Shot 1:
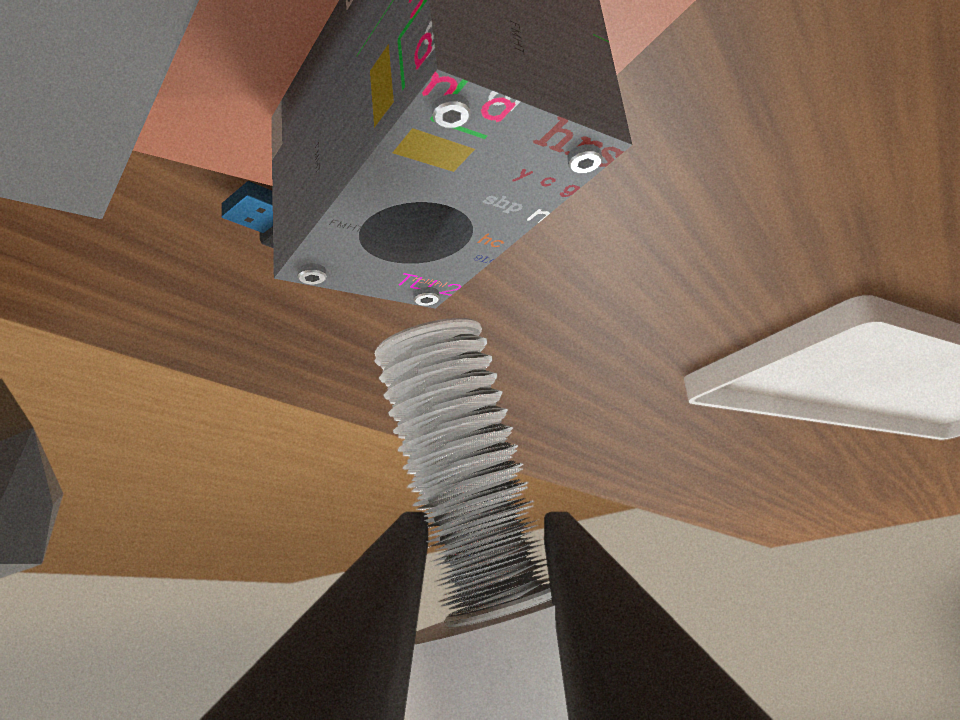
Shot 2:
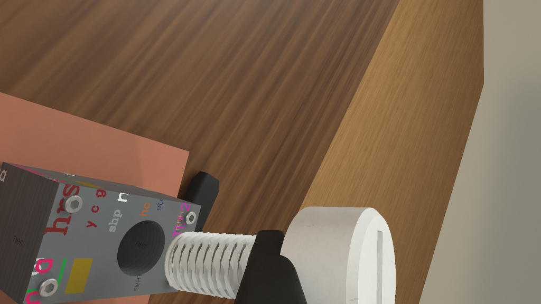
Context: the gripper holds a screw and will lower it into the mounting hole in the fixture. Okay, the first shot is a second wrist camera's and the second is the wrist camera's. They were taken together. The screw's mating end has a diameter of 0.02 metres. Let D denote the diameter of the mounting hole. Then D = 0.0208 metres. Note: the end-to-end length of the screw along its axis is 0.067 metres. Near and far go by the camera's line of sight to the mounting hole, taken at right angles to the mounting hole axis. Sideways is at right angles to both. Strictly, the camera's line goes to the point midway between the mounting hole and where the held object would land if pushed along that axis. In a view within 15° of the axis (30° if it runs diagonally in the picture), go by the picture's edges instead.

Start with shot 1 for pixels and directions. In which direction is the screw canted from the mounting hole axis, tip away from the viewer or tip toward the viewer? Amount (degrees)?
7.9 degrees toward

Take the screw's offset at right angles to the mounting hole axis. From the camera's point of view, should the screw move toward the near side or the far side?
Toward the near side.

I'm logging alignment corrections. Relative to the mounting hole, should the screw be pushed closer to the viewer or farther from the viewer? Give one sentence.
It should be pushed closer to the viewer.

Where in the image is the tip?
(427, 338)

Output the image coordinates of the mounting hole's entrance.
(416, 234)

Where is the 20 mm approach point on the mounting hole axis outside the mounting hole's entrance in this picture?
(425, 334)

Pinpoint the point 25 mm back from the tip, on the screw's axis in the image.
(465, 476)

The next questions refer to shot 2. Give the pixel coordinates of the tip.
(184, 260)

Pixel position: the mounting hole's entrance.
(142, 248)

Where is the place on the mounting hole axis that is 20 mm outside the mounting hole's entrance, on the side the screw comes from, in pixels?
(179, 265)

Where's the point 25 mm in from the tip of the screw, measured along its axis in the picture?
(244, 267)

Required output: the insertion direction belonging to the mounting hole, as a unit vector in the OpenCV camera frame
[-0.81, -0.15, 0.56]

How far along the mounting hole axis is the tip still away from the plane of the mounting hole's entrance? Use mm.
19.6 mm

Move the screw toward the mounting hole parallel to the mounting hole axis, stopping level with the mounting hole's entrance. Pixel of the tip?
(147, 244)

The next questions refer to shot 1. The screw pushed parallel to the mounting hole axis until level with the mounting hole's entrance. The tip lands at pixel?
(418, 241)

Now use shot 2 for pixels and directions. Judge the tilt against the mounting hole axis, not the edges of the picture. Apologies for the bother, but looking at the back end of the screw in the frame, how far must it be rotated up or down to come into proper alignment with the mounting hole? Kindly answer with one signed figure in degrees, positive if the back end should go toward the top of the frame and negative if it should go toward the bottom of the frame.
-12.2°

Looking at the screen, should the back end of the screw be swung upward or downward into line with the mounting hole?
downward
